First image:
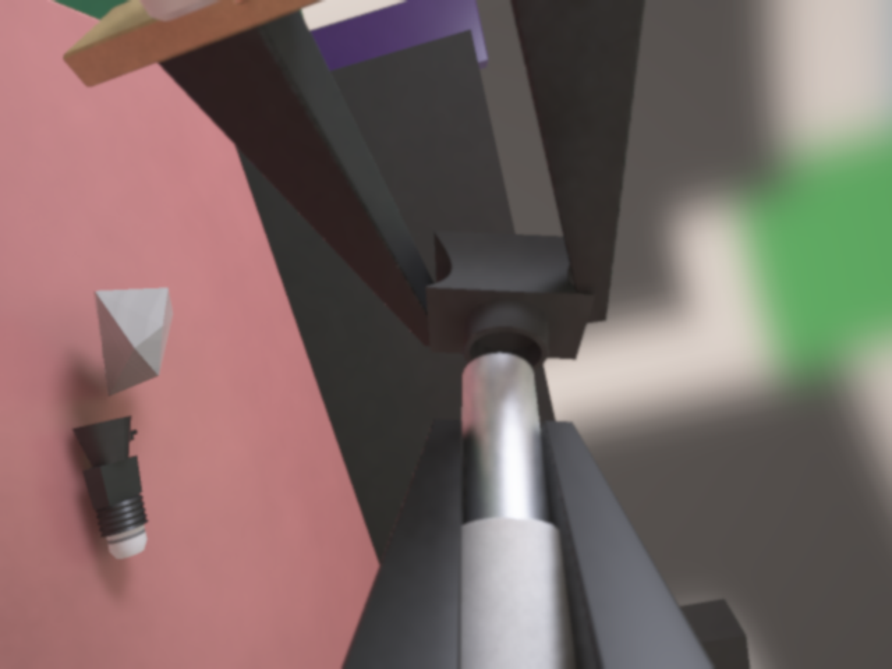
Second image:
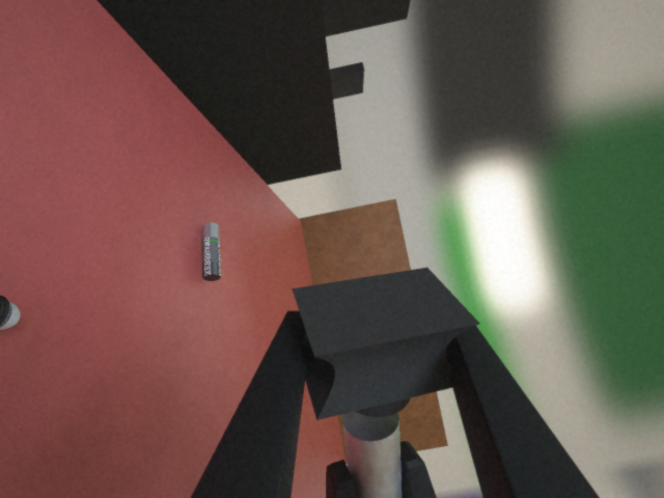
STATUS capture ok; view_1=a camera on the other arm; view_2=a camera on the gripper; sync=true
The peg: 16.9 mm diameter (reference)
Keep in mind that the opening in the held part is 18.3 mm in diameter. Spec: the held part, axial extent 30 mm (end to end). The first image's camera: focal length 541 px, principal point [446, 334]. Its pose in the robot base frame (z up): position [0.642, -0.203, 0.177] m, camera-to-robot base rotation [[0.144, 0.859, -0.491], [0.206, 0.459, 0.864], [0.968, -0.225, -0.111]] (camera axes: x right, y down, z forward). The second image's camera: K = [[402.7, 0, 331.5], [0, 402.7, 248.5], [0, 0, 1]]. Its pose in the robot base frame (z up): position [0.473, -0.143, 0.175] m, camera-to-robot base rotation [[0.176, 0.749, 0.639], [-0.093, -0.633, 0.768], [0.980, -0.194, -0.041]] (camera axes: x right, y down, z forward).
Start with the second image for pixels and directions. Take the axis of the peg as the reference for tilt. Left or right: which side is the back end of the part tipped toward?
Right
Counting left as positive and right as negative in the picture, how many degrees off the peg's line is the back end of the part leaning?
-5°
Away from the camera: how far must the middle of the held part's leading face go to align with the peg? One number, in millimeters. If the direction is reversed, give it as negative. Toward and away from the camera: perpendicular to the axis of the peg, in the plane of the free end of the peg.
-2.4
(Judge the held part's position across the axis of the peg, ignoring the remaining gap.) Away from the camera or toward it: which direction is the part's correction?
Toward the camera.
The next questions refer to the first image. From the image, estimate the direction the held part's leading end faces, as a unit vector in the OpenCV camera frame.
[-0.08, 0.79, -0.61]
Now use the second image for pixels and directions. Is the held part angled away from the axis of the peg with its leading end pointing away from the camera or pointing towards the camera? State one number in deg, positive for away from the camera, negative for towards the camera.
6
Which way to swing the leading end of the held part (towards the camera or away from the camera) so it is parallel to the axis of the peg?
Towards
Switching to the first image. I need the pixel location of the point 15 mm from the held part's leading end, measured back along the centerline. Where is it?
[506, 309]
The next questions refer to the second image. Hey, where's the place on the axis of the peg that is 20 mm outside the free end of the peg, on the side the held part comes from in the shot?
[366, 363]
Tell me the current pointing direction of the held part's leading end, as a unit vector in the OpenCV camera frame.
[0.00, 0.88, 0.48]
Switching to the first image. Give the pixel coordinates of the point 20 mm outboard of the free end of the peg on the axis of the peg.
[494, 320]
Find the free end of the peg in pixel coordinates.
[497, 377]
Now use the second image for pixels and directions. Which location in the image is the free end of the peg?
[370, 418]
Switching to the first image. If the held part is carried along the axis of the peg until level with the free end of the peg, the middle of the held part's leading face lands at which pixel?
[507, 382]
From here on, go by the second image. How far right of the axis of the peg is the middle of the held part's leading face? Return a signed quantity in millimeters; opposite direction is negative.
1.8
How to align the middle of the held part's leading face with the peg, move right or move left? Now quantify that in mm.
1.8 mm left
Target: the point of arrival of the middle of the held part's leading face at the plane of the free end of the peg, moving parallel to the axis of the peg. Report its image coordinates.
[376, 411]
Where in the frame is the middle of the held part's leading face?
[374, 386]
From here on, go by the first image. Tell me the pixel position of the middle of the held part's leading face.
[505, 353]
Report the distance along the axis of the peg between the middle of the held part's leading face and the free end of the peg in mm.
9.6 mm
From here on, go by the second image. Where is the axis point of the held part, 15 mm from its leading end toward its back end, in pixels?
[377, 348]
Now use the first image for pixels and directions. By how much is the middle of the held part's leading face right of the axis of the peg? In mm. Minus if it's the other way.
2.2
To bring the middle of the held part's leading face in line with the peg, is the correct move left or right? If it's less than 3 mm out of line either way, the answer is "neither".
neither
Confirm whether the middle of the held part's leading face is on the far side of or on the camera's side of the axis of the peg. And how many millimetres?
2.0 mm to the far side
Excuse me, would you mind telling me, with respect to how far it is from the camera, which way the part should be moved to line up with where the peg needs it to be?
Nearer the camera
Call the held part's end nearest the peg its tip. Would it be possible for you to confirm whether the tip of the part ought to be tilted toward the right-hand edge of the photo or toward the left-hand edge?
It ought to be tilted toward the right-hand edge.
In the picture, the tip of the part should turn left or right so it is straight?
right
